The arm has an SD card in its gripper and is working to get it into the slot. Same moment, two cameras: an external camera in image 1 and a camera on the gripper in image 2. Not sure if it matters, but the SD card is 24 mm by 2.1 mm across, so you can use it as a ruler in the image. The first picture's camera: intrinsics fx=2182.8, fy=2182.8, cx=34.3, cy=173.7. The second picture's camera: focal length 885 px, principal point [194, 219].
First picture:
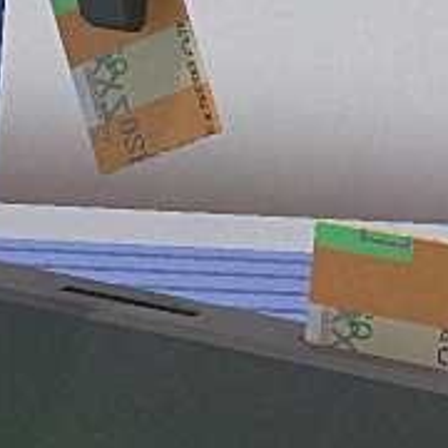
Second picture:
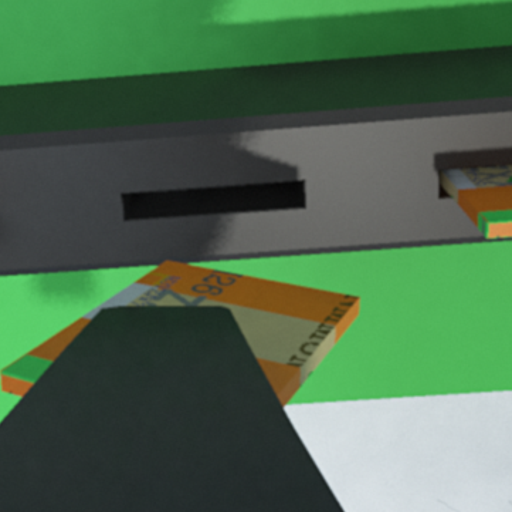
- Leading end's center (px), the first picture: [160, 154]
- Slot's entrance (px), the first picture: [128, 300]
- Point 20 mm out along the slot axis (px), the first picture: [138, 183]
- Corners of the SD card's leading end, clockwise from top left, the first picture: [100, 176], [216, 132], [223, 131], [108, 175]
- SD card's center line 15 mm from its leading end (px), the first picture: [135, 67]
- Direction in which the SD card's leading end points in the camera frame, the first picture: [0.27, 0.95, -0.13]
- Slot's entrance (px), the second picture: [213, 200]
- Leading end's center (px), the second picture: [259, 285]
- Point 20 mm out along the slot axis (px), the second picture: [214, 252]
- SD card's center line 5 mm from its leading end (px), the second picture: [241, 300]
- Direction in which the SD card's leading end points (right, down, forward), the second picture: [0.45, -0.28, 0.85]
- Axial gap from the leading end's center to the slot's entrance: 25.8 mm
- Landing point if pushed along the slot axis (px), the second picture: [249, 212]
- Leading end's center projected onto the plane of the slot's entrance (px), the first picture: [148, 307]

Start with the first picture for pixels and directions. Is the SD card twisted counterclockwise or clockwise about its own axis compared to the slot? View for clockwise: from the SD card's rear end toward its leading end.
Clockwise

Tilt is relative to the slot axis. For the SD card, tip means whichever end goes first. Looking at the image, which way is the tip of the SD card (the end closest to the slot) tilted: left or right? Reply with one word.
right

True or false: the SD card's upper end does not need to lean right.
false

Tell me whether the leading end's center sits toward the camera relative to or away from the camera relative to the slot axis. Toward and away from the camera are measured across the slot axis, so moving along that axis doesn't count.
Toward

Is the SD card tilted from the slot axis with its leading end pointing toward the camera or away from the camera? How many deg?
Toward, 16°

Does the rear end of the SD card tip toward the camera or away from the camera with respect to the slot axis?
Away
